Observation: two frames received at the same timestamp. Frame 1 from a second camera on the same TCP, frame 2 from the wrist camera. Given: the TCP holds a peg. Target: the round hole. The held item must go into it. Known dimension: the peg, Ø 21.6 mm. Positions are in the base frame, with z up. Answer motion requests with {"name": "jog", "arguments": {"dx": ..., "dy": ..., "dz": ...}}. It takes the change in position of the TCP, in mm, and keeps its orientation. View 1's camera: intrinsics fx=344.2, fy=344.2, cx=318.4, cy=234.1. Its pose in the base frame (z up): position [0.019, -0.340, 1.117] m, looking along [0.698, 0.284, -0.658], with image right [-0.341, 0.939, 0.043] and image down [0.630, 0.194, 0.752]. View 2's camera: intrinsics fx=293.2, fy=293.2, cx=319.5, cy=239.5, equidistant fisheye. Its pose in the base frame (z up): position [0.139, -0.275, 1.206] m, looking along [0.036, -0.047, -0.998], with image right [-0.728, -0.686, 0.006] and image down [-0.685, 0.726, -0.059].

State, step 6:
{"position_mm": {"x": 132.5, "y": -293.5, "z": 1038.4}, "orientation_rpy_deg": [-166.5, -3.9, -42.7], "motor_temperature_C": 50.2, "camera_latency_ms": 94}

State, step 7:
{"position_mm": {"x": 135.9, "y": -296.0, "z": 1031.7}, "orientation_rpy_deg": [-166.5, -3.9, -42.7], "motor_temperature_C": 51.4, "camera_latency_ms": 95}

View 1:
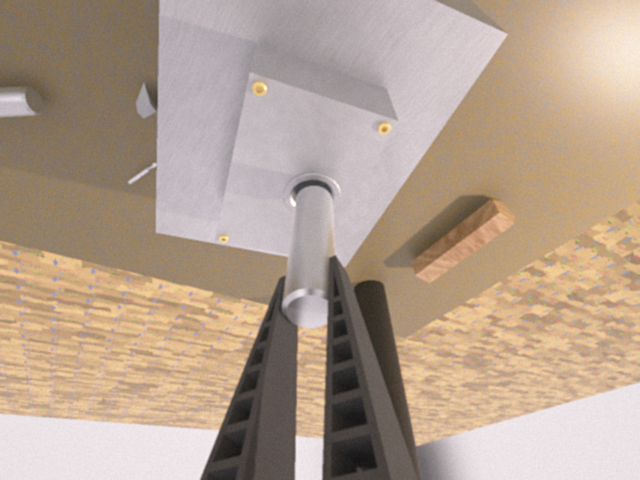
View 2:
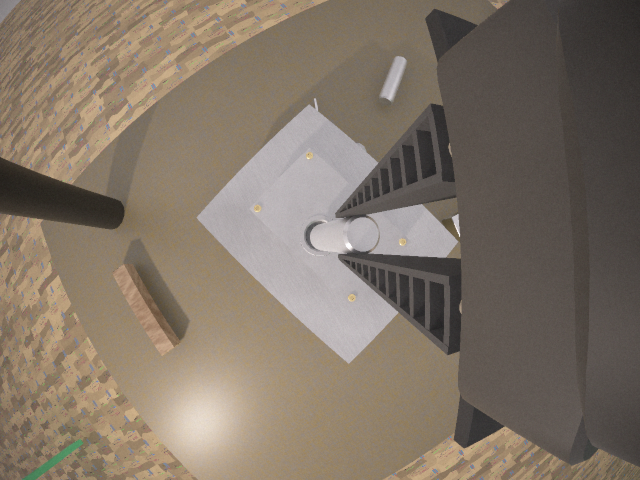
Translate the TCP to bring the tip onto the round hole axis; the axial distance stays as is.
{"name": "jog", "arguments": {"dx": 2.8, "dy": 0.0, "dz": 0.0}}

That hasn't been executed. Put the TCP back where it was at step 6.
{"name": "jog", "arguments": {"dx": -3.4, "dy": 2.5, "dz": 6.7}}
